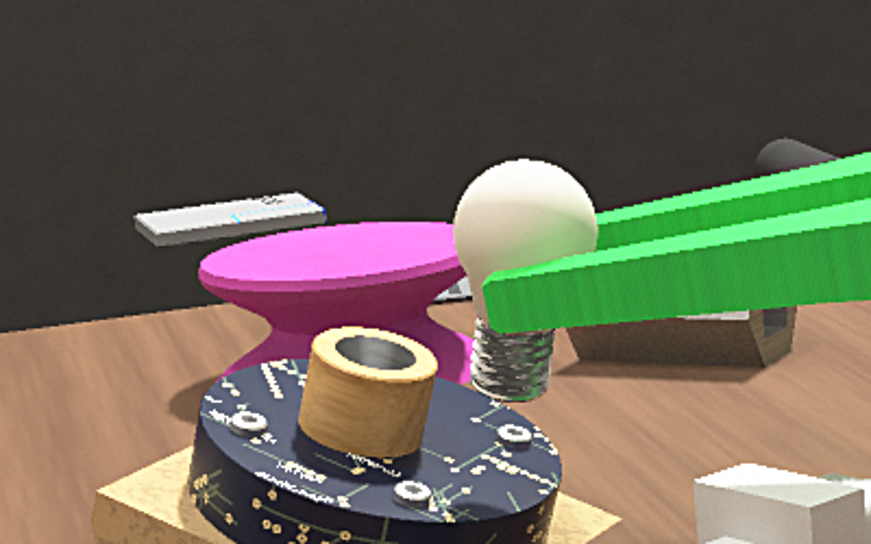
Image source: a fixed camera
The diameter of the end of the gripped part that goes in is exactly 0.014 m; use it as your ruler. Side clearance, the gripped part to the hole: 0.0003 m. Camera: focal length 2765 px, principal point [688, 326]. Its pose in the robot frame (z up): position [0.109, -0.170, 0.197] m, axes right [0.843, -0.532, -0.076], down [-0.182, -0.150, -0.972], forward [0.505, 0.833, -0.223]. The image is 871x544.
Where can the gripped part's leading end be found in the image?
[509, 384]

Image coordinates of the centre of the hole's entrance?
[375, 352]

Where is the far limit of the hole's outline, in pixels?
[379, 337]

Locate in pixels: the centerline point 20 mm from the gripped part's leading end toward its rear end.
[520, 281]

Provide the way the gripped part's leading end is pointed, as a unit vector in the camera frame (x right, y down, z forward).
[-0.12, 0.88, 0.46]

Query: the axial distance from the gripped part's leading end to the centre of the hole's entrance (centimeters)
0.38 cm

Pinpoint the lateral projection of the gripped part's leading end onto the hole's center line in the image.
[379, 333]

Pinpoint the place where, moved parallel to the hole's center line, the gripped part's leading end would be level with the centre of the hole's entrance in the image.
[504, 404]

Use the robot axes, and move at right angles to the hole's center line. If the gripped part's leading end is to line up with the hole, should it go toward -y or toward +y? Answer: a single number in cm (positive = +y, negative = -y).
2.06

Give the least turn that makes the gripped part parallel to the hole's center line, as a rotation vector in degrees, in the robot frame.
[-2, 8, 3]

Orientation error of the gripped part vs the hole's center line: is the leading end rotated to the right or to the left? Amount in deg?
right, 5.6°

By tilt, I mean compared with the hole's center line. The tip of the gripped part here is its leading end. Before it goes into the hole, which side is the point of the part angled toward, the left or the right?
It's angled toward the right.

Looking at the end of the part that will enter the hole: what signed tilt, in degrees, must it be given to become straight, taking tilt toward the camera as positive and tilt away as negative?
6.2°

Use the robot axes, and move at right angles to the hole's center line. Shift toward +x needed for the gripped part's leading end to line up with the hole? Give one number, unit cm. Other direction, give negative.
-1.37

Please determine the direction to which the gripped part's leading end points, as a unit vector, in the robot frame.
[-0.04, 0.31, -0.95]

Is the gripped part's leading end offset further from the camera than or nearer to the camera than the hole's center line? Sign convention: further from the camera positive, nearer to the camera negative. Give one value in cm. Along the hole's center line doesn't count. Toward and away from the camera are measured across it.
-1.10

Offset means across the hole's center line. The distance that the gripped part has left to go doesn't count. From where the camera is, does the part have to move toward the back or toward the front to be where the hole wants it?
back

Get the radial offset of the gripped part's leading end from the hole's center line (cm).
2.62 cm
